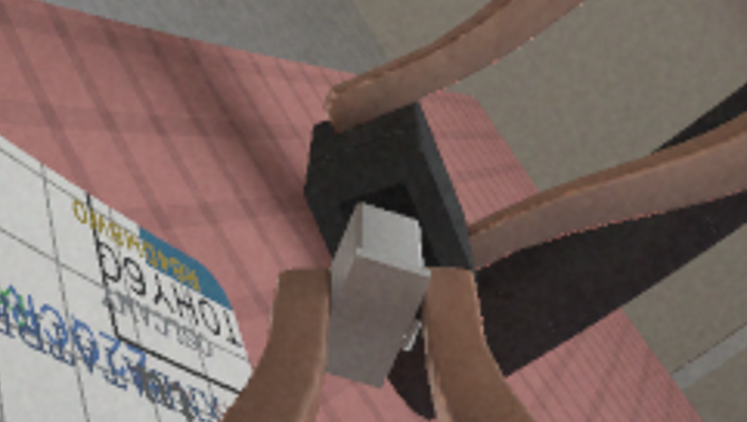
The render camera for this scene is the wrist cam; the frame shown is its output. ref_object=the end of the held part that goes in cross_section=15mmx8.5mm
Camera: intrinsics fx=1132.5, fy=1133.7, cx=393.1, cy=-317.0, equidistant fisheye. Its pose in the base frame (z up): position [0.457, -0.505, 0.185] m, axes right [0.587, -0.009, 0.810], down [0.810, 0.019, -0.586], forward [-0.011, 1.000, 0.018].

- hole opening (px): [392, 241]
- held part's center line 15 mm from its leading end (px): [369, 313]
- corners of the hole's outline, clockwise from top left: [337, 203], [404, 181], [445, 278], [380, 299]
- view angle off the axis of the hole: 27°
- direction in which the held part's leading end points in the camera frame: [-0.02, 0.05, 1.00]
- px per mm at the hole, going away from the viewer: 6.6
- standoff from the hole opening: 3.5 mm
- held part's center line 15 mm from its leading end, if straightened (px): [369, 315]
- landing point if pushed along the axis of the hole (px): [369, 246]

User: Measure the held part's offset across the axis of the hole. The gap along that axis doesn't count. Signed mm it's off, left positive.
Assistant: 3.0 mm

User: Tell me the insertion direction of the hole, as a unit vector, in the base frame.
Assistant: [0.00, 1.00, -0.01]

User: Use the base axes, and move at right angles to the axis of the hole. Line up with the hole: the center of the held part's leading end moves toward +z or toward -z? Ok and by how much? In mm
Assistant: +z, 2.9 mm

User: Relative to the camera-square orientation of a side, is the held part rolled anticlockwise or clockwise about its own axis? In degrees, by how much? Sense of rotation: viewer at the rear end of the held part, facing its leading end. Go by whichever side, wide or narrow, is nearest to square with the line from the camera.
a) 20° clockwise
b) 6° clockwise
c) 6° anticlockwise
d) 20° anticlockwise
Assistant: a

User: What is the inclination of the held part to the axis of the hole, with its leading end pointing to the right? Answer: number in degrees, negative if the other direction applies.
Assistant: 0

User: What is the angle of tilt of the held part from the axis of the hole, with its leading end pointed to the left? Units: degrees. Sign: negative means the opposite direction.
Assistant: 0

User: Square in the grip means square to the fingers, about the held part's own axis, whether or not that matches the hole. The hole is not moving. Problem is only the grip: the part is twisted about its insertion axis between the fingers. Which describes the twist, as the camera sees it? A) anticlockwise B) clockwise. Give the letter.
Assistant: B

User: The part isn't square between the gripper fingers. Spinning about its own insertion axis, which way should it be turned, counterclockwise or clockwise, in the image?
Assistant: counterclockwise

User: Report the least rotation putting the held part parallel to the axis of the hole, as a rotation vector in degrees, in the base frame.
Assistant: [1, 0, 1]

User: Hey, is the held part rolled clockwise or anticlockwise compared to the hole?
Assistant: clockwise

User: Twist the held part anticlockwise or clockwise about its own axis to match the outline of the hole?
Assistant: anticlockwise
